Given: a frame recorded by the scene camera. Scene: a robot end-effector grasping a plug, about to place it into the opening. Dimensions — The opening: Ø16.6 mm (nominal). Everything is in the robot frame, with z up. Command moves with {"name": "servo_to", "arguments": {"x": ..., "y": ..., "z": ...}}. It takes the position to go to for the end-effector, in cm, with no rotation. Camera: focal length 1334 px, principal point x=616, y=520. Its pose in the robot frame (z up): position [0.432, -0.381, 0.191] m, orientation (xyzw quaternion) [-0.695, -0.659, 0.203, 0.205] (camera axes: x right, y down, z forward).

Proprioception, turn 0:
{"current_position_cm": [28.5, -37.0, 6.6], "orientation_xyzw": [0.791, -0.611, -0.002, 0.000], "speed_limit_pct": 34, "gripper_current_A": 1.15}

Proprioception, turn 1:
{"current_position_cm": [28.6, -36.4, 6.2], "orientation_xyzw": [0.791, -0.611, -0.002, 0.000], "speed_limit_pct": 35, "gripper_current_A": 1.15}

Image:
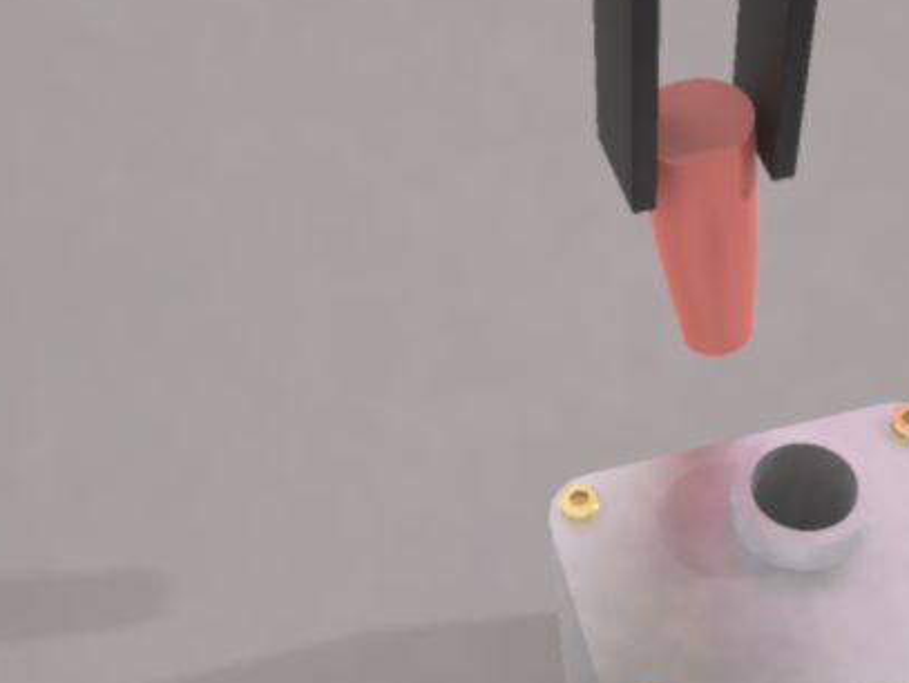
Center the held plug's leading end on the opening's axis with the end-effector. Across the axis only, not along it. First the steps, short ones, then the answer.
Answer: Now at [28.6, -36.4, 6.2]
Move by [3.1, 1.1, 0.0]
x: 28.6 + 3.1 = 31.7
y: -36.4 + 1.1 = -35.3
z: 6.2 + 0.0 = 6.2
Answer: {"name": "servo_to", "arguments": {"x": 31.7, "y": -35.3, "z": 6.2}}
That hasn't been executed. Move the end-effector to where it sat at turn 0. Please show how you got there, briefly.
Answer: Now at [28.6, -36.4, 6.2]
Move by [-0.1, -0.6, 0.4]
x: 28.6 - 0.1 = 28.5
y: -36.4 - 0.6 = -37.0
z: 6.2 + 0.4 = 6.6
Answer: {"name": "servo_to", "arguments": {"x": 28.5, "y": -37.0, "z": 6.6}}
